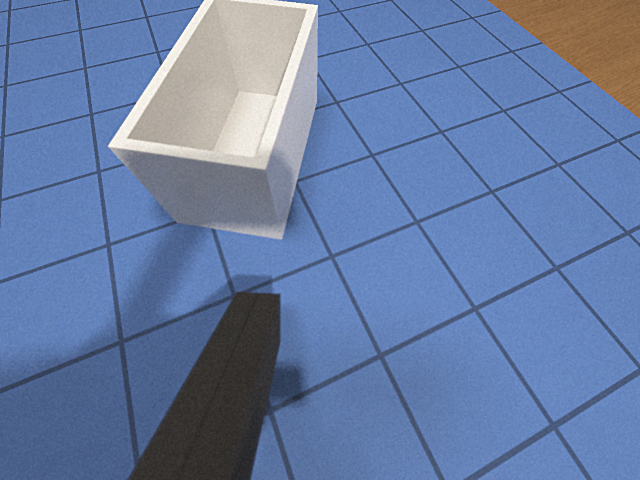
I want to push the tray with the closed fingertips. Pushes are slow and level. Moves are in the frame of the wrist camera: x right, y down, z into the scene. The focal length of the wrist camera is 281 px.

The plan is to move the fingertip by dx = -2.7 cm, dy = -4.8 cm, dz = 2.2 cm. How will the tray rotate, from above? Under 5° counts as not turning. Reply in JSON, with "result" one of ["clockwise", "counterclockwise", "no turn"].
{"result": "clockwise"}

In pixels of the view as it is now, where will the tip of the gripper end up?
(207, 191)

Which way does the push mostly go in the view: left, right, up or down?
up

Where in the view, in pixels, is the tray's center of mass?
(247, 123)
